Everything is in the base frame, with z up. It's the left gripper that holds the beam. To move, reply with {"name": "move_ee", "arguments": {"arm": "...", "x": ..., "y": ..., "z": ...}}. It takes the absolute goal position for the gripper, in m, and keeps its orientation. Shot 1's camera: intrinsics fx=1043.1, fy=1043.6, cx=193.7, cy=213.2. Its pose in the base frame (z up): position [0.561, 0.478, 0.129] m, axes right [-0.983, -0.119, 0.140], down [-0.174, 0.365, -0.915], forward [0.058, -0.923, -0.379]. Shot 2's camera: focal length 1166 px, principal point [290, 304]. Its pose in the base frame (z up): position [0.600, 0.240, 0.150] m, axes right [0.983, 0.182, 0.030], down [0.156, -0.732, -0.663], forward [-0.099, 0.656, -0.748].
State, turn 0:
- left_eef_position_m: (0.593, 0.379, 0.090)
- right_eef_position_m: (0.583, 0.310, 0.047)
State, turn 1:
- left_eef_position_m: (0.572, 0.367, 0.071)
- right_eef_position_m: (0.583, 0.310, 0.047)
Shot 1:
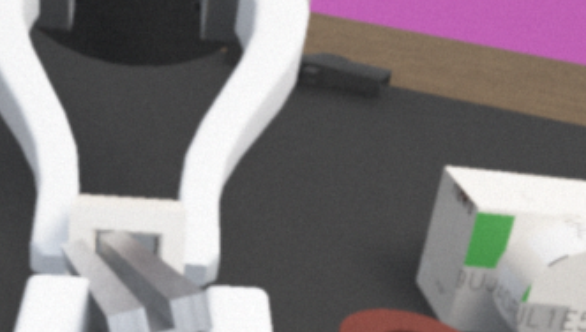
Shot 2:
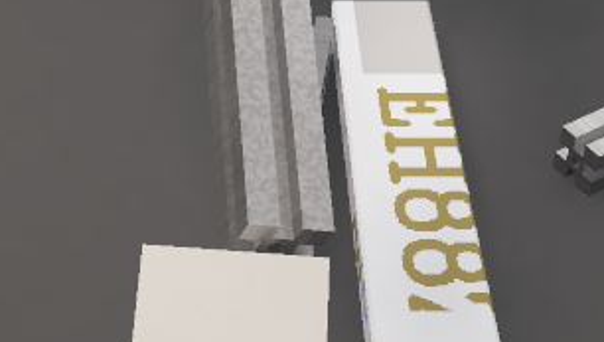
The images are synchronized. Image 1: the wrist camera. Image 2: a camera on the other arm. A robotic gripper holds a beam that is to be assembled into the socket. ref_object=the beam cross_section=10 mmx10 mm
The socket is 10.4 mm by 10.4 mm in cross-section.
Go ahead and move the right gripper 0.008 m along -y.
{"name": "move_ee", "arguments": {"arm": "right", "x": 0.583, "y": 0.302, "z": 0.047}}
